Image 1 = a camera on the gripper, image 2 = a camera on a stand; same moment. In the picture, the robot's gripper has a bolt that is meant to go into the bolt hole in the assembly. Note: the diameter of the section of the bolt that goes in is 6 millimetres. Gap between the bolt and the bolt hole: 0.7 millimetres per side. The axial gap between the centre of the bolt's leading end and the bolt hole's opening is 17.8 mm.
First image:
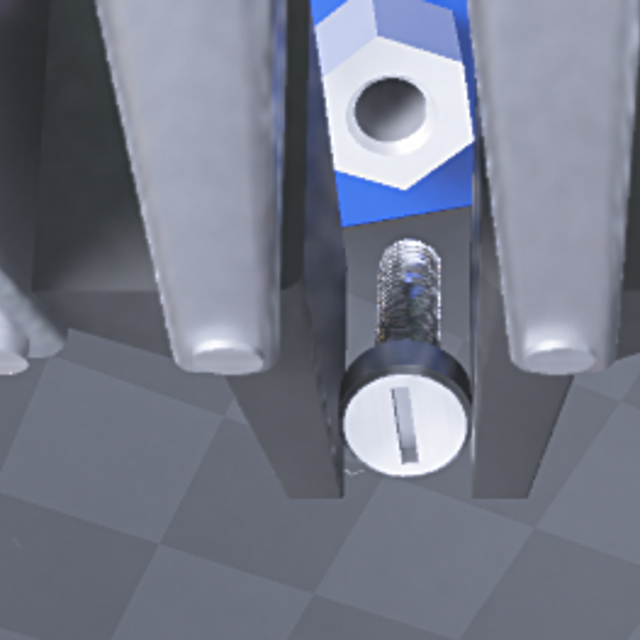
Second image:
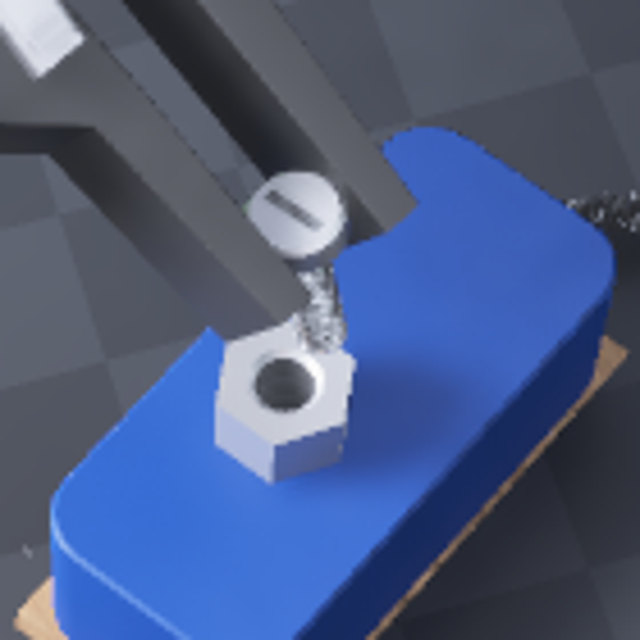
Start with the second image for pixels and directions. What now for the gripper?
Tilt the bolt's tail end 10° right, pivoting on its leading end. Move the bolt 3.9 mm left and 3.2 mm to the far side. Then guide it straight in.
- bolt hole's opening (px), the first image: (391, 115)
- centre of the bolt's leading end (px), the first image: (410, 265)
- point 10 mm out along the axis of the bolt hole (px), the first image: (399, 173)
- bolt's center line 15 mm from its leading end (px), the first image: (407, 351)
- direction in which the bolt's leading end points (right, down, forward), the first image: [0.00, -0.65, 0.76]
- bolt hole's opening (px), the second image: (285, 381)
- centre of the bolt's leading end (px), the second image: (322, 334)
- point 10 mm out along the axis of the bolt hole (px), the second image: (288, 340)
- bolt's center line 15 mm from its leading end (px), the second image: (306, 265)
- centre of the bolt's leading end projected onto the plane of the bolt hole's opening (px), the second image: (315, 406)
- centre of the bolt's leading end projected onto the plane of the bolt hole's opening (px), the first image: (395, 158)

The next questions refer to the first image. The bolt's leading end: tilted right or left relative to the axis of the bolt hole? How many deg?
5° right

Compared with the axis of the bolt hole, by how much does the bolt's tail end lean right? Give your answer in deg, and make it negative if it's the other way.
-5
